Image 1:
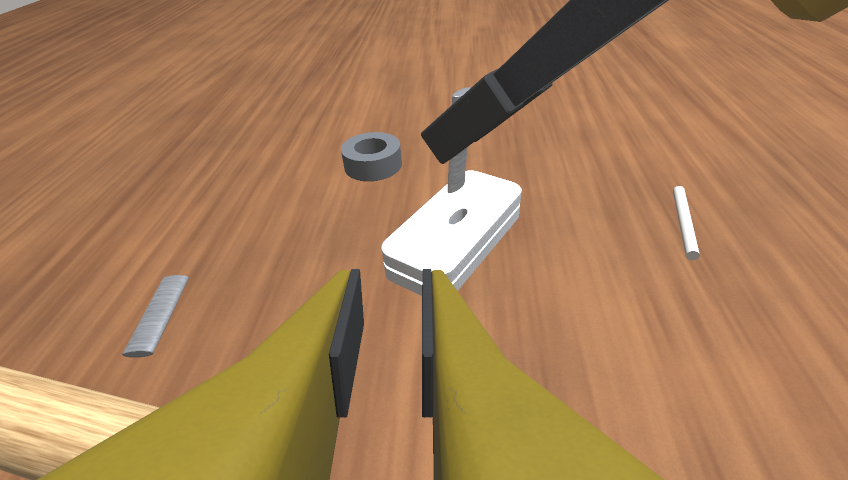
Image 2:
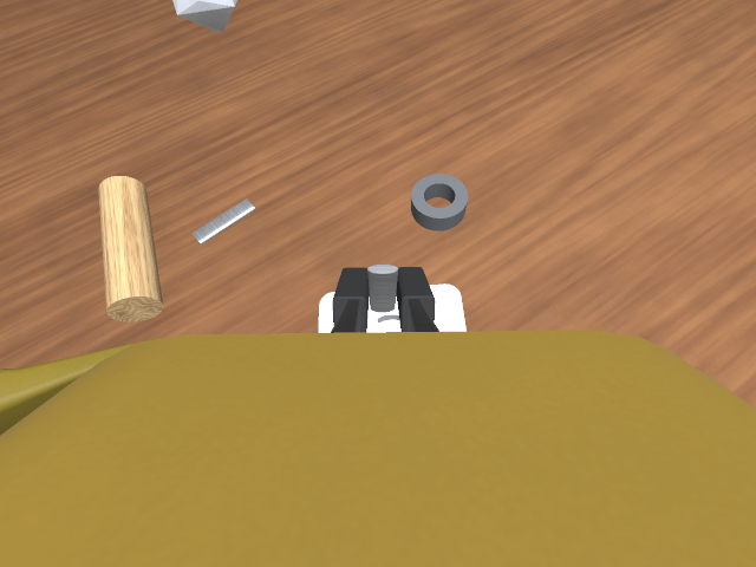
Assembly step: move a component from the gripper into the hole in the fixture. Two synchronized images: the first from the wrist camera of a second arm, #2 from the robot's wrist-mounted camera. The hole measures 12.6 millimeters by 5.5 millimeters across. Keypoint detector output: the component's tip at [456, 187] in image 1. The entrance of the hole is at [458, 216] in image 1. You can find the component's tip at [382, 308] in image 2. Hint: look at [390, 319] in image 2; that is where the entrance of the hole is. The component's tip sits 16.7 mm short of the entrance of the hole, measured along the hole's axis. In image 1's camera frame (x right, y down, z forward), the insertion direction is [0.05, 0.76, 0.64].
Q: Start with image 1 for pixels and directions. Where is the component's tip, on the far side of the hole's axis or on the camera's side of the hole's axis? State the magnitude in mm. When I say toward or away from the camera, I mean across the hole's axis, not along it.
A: 2.7 mm to the camera's side
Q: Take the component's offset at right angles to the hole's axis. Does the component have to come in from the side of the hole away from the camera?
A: No
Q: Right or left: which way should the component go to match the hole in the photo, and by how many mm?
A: Right, 0.7 mm
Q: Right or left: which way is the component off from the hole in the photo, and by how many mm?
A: Left, 0.7 mm
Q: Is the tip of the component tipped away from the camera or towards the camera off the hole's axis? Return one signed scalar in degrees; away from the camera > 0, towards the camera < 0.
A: -2
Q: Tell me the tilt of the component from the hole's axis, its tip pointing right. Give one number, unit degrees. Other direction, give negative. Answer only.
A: -4
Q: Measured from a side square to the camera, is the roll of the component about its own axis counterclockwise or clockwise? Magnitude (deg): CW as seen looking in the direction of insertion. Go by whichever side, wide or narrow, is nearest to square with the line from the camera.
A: 31° clockwise
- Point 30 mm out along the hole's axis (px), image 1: [457, 154]
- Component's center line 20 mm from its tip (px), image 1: [459, 141]
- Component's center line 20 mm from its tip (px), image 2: [382, 290]
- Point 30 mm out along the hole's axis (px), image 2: [387, 293]
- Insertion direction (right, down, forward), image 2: [0.06, 0.46, 0.89]
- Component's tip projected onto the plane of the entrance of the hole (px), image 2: [384, 321]
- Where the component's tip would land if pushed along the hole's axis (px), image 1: [456, 220]
